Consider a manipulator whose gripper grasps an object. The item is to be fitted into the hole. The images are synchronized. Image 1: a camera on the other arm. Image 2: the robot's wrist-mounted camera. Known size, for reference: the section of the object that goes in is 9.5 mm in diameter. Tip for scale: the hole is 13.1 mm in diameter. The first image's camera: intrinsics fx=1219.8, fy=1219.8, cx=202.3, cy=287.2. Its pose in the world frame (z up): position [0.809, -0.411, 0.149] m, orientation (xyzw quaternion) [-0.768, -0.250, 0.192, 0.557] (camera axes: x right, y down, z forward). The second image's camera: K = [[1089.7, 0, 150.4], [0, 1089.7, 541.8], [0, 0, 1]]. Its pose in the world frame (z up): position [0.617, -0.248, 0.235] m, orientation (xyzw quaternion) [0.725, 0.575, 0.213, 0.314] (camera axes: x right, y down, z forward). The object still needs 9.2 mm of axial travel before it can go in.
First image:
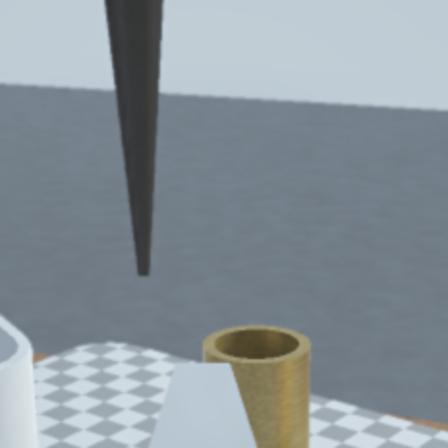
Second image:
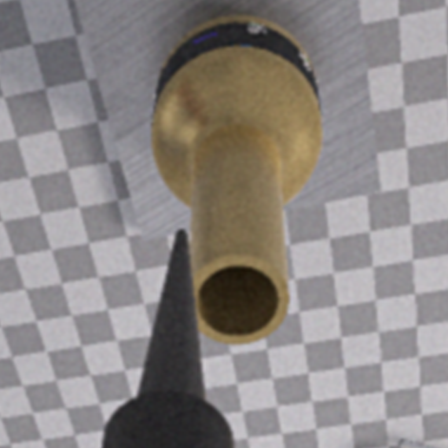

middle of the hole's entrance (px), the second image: [237, 301]
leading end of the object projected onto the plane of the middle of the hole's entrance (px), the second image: [183, 204]
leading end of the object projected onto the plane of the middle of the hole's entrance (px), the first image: [145, 329]
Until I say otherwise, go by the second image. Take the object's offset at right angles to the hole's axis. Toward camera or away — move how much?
17 mm away from the camera.
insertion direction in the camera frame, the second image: [0.05, -0.70, 0.71]
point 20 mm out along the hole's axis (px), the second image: [238, 375]
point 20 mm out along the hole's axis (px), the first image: [256, 217]
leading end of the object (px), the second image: [181, 234]
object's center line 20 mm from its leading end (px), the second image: [176, 310]
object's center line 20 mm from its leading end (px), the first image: [139, 149]
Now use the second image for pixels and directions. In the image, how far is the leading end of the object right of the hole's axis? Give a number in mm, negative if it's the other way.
-9
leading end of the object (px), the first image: [143, 274]
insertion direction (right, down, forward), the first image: [0.02, 0.95, 0.31]
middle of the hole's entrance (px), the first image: [256, 343]
